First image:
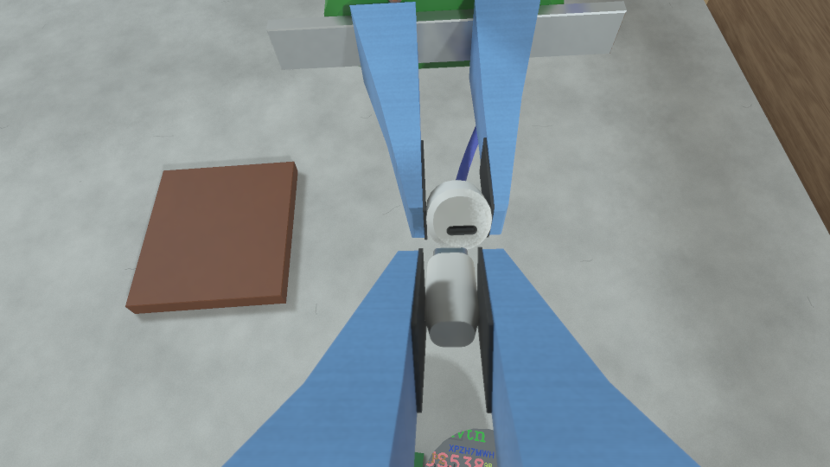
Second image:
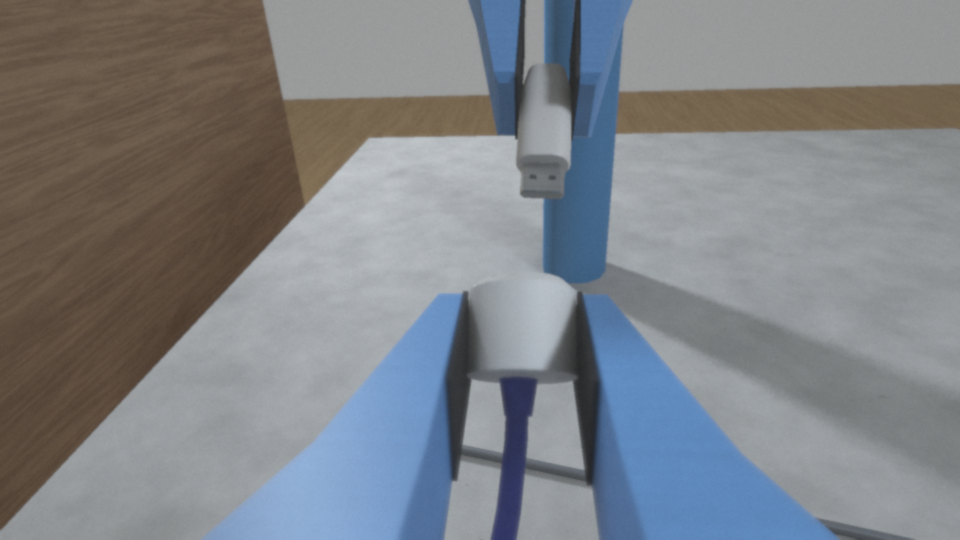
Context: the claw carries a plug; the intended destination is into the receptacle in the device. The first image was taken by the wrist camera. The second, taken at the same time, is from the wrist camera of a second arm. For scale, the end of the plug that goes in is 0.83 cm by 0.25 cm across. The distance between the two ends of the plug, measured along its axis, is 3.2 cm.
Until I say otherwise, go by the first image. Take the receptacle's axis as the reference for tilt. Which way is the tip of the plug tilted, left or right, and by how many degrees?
Right, 5 degrees
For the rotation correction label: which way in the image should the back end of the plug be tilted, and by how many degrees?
Right, 5°
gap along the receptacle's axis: 18.5 mm
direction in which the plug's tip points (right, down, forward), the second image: [-0.09, 0.88, -0.47]
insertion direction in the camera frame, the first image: [0.02, -0.27, 0.96]
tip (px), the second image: (541, 195)
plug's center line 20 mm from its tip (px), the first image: (451, 297)
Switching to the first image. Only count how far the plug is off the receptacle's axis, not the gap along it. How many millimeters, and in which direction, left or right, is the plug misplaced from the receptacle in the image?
4.1 mm, left
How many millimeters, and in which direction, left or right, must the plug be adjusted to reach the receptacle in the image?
4.1 mm, right
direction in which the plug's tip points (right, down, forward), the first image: [0.06, -0.43, 0.90]
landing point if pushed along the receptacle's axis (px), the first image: (446, 231)
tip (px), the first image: (450, 251)
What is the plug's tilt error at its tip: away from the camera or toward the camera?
The tip is off by 9° toward the camera.
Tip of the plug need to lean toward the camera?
No
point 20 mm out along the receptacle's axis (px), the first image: (468, 252)
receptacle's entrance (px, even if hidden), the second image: (519, 288)
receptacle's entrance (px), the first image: (461, 230)
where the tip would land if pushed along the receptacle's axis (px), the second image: (542, 289)
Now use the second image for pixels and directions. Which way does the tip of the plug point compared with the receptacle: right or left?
Left
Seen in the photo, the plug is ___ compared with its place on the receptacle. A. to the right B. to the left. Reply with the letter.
A
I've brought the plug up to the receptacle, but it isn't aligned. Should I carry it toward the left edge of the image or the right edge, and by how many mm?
The left edge, 4.2 mm
